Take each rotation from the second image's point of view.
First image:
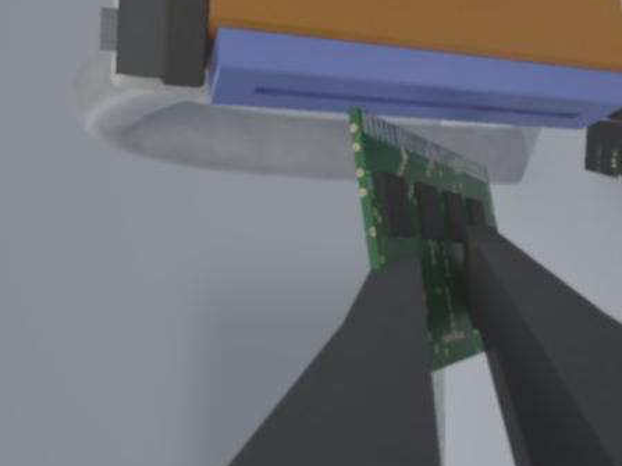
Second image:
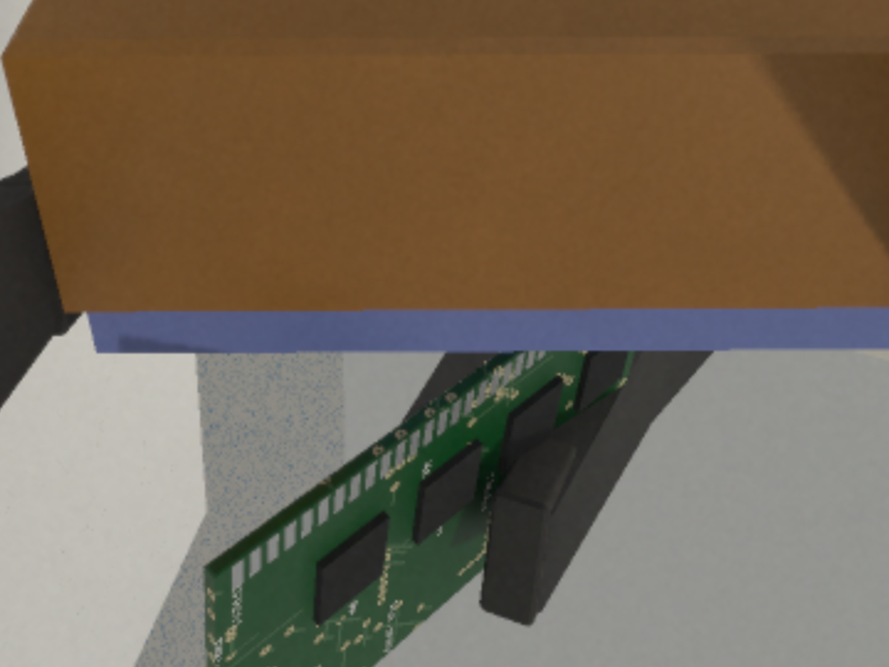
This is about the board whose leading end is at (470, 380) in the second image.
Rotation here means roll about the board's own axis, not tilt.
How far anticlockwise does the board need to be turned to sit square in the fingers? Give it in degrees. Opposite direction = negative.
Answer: +24
